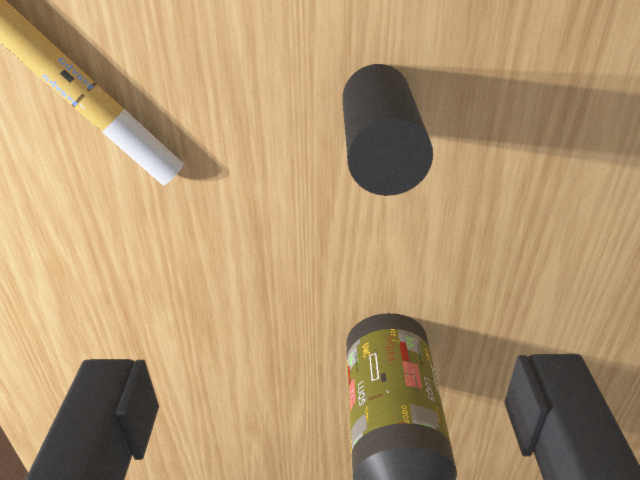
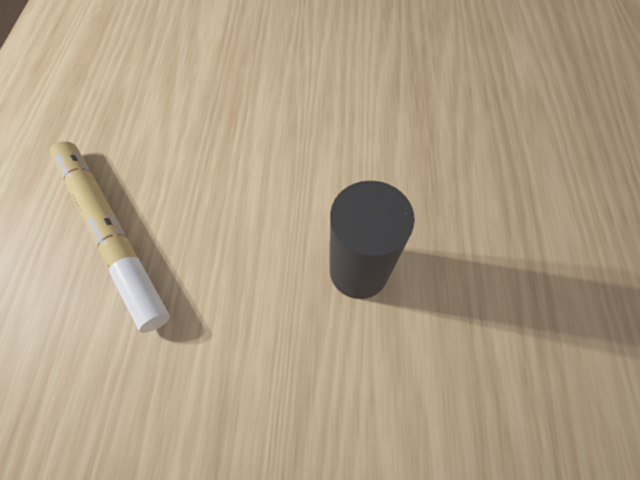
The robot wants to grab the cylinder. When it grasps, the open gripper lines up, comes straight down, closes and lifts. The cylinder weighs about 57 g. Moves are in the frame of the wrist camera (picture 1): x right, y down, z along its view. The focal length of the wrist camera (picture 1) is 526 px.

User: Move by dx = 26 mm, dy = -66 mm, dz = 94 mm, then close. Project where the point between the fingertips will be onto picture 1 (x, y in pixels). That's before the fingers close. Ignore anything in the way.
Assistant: (389, 159)

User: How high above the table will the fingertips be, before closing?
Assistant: 65 mm

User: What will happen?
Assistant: It's held firmly, and lifts cleanly.
